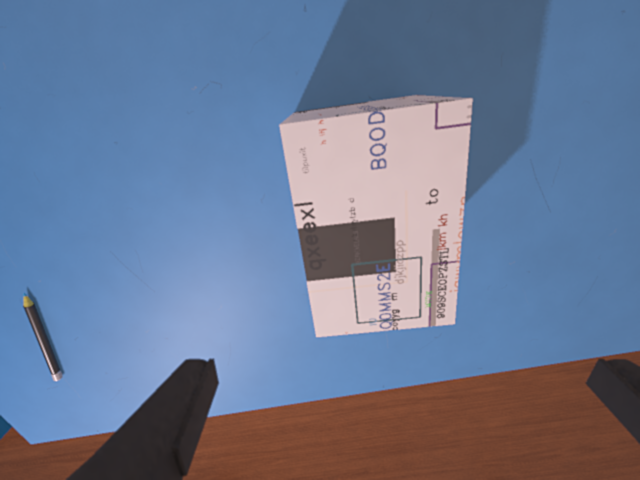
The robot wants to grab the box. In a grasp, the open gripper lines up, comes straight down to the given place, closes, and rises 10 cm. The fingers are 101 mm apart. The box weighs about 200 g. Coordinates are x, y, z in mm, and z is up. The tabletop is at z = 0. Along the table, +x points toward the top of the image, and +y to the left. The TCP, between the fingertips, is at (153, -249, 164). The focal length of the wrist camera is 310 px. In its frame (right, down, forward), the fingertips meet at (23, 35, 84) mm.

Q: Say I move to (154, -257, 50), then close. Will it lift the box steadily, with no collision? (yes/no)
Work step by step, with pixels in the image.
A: Open fingertips: (288, 213) and (456, 213)
Their height above the table: 50 mm
Way in: clear.
The fingers overlap it by 34 mm from their tips.
Width at the pads: 81 mm
Once gripped, the pads press on it about 5° from head-on.
Weight: about 200 g
Center of mass: (368, 210), 4 mm horizontally from the middle of where it's gripped
The pads can hold that.
Answer: yes
